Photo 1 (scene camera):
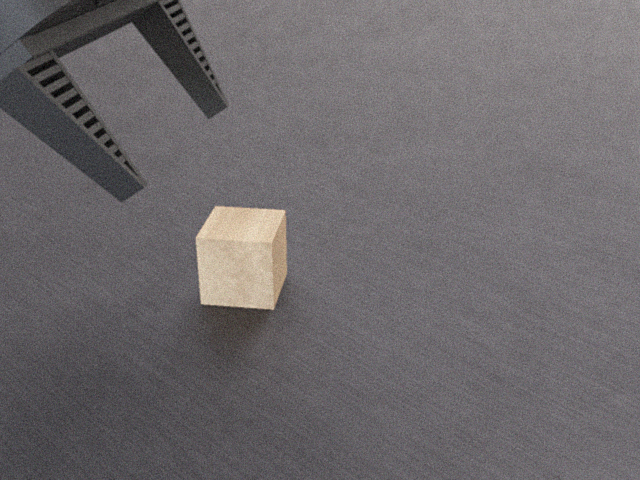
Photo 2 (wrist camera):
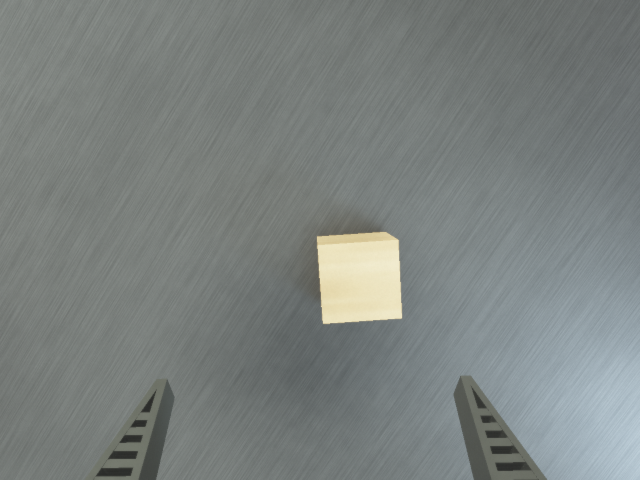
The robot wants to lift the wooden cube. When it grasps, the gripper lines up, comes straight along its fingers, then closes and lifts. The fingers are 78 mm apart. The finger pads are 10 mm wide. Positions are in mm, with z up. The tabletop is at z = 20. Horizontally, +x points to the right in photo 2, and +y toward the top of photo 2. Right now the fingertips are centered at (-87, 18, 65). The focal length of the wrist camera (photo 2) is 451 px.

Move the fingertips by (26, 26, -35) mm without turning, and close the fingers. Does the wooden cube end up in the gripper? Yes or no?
Yes
